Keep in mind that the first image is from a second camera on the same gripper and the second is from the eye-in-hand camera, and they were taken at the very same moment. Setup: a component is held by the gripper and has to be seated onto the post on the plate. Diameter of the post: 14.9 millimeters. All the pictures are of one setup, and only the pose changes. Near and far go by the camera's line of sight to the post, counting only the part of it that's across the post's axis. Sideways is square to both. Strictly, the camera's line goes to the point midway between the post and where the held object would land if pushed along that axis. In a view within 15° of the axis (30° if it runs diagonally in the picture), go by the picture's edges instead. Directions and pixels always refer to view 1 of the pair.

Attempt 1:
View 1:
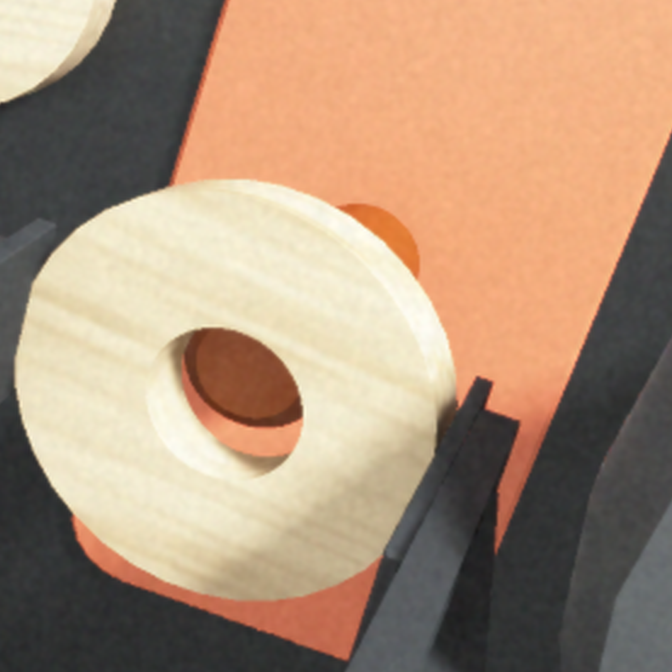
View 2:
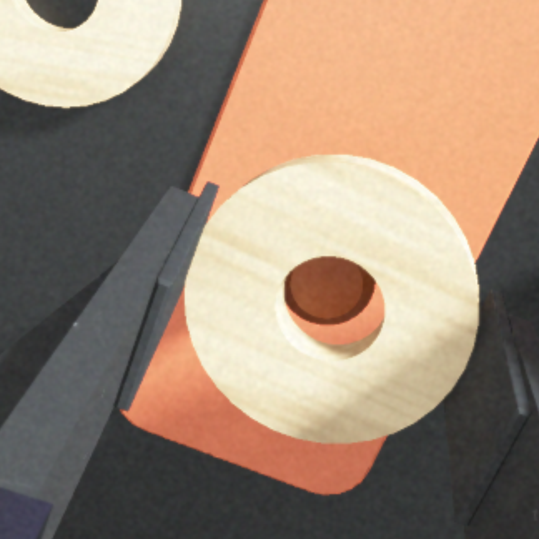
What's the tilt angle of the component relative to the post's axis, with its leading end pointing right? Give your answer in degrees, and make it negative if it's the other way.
6.0

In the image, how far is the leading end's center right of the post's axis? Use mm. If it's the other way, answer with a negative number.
1.4
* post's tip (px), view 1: (249, 369)

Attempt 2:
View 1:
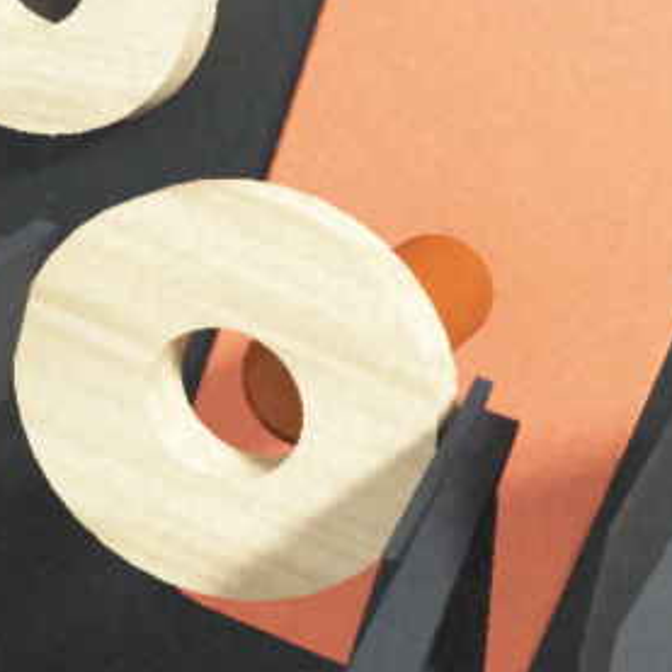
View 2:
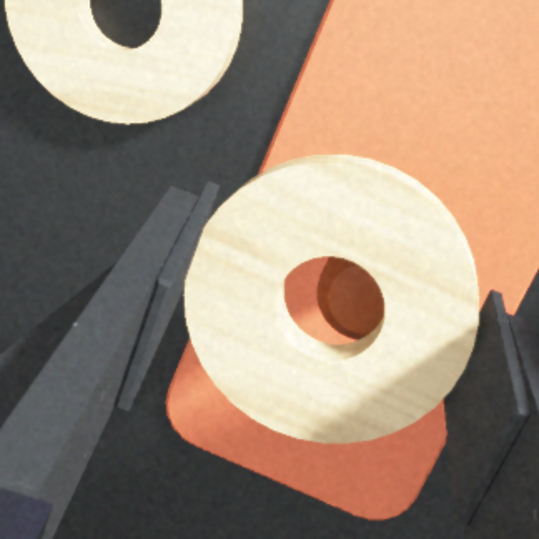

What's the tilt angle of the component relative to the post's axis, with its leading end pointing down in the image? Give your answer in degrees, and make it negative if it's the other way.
0.0

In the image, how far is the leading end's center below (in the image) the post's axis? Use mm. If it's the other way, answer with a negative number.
-3.3
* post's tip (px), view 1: (302, 390)

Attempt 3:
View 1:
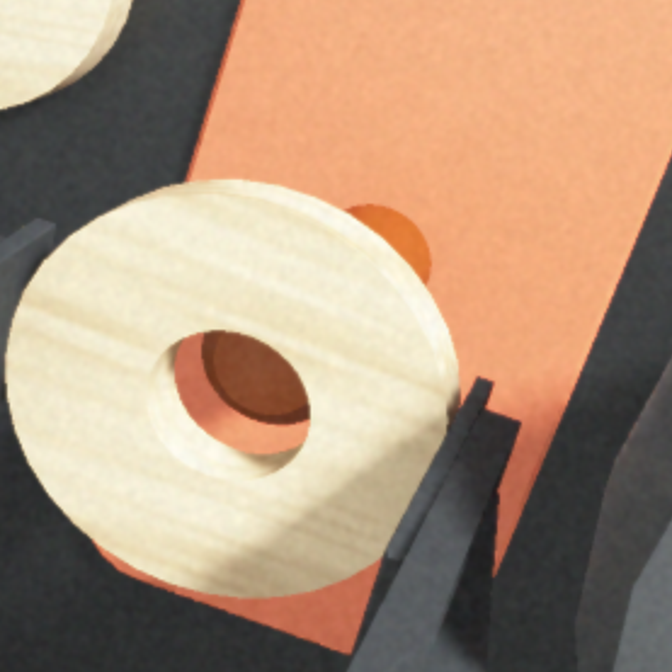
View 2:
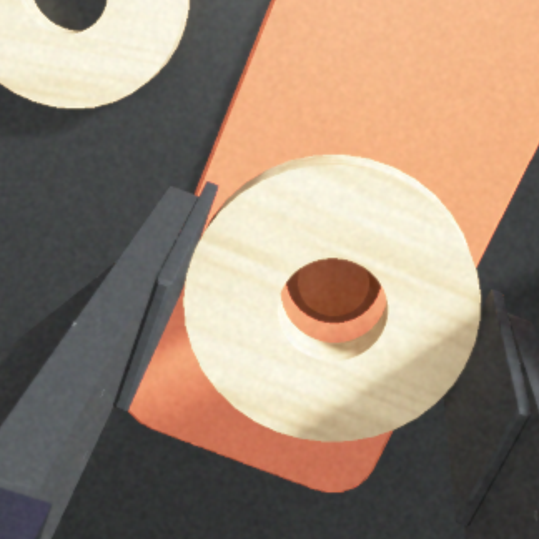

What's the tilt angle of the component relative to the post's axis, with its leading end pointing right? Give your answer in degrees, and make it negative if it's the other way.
0.0

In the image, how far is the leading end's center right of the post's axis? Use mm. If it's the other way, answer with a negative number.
0.1
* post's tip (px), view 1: (266, 366)

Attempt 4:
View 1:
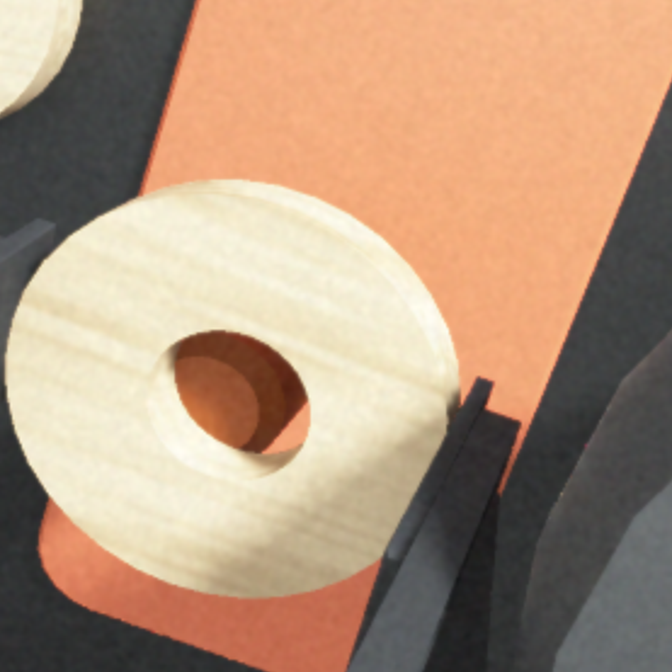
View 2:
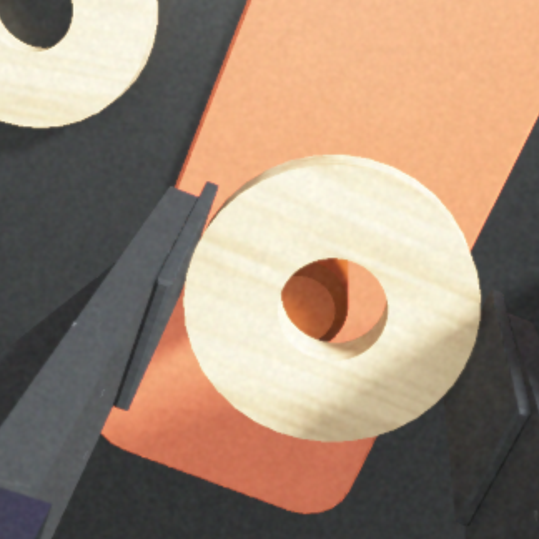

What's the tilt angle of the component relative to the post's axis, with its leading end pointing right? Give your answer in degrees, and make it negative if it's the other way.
0.0

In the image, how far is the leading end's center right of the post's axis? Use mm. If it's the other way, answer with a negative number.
5.3
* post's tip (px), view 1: (204, 406)

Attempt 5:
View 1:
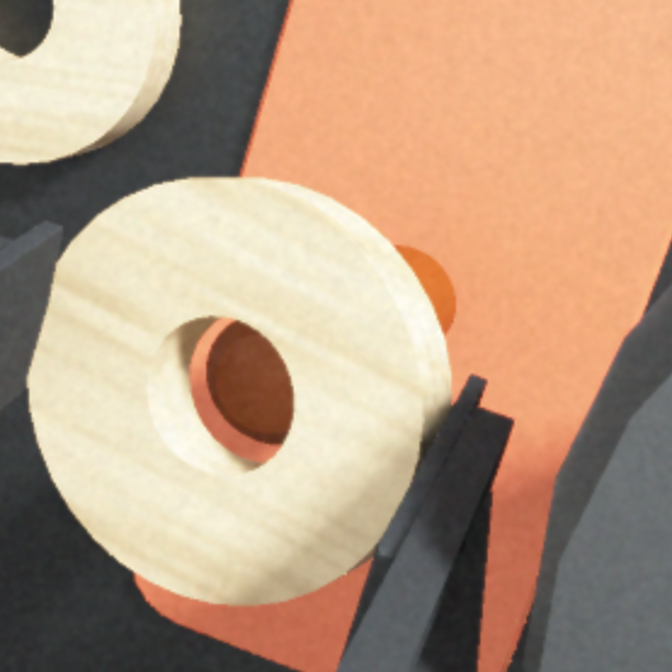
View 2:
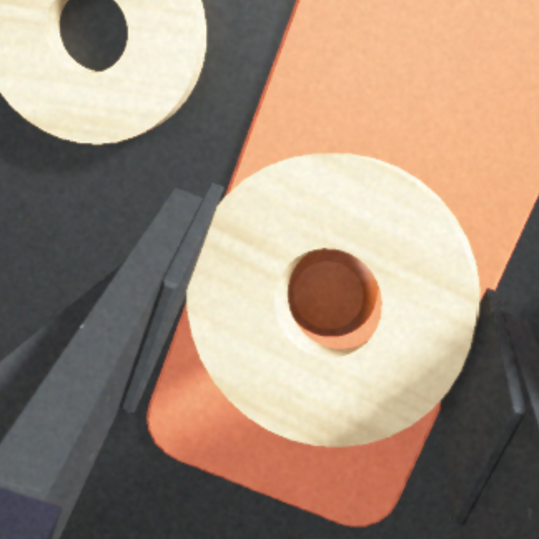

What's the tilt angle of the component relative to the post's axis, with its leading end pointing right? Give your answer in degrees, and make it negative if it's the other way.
7.0

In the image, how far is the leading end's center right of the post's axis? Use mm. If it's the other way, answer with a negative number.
2.2
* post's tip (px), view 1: (265, 384)

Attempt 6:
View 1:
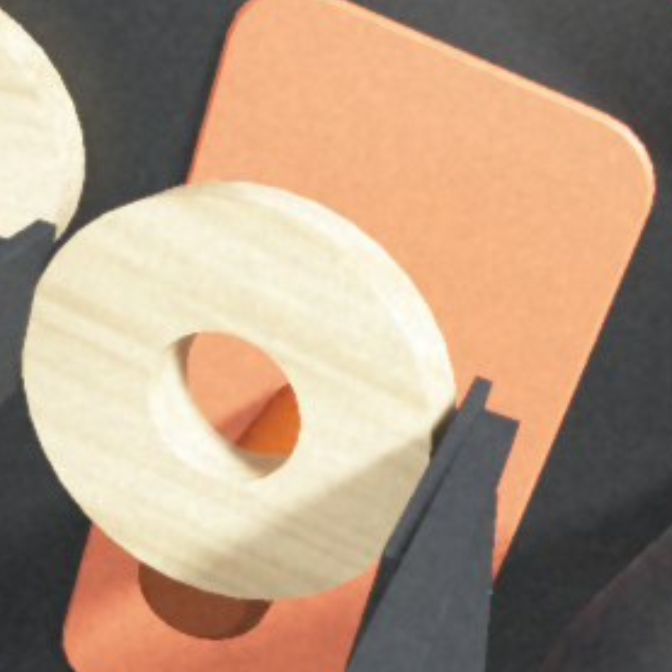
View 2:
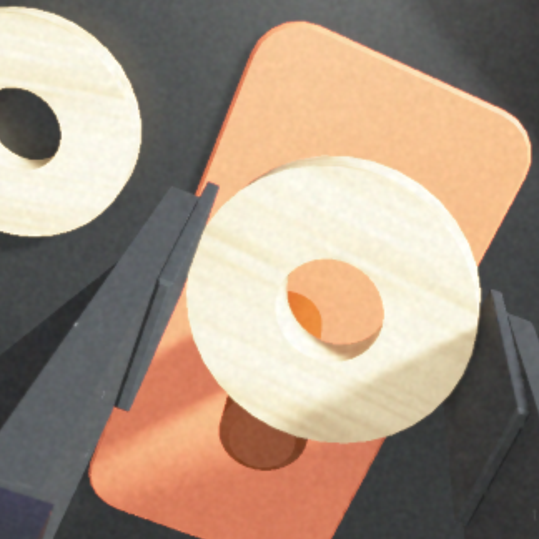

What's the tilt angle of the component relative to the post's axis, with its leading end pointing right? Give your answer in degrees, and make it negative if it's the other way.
9.1
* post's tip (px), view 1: (197, 595)
